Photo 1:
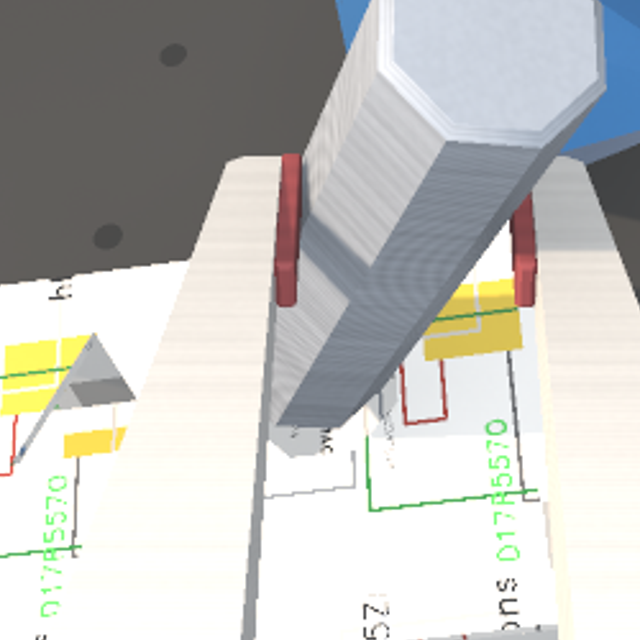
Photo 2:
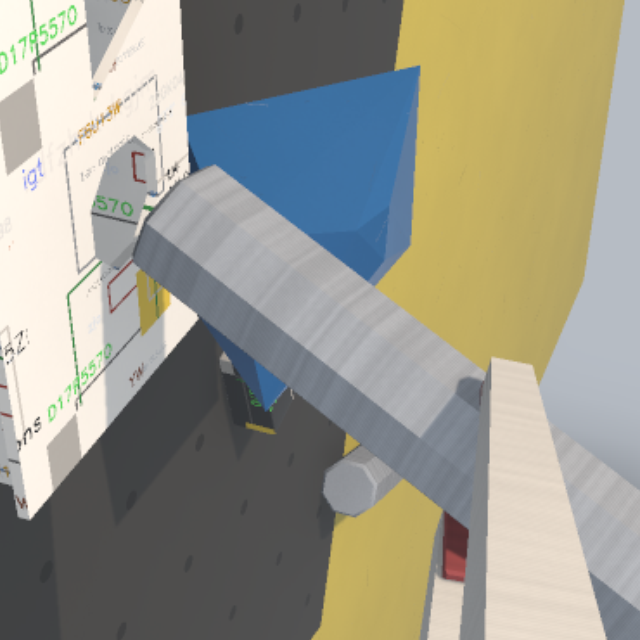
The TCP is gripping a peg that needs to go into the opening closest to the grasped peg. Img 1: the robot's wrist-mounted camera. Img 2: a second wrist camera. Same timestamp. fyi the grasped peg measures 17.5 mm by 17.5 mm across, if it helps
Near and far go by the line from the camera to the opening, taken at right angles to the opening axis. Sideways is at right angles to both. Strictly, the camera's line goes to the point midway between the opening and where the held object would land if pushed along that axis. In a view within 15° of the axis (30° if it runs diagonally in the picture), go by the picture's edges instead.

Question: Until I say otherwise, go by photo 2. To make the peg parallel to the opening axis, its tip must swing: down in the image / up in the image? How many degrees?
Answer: 23.8° down
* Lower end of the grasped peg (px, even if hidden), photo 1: (307, 353)
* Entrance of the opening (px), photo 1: (320, 382)
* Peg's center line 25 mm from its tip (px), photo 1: (346, 287)
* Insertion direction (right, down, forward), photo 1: [0.16, 0.62, 0.77]
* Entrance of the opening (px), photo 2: (126, 203)
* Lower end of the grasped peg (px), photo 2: (175, 216)
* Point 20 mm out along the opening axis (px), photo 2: (256, 233)
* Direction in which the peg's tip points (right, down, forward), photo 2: [-0.79, -0.60, 0.16]
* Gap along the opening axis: 8 mm
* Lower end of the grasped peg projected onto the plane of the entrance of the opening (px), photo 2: (125, 204)
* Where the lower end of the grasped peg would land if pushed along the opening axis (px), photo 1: (320, 384)
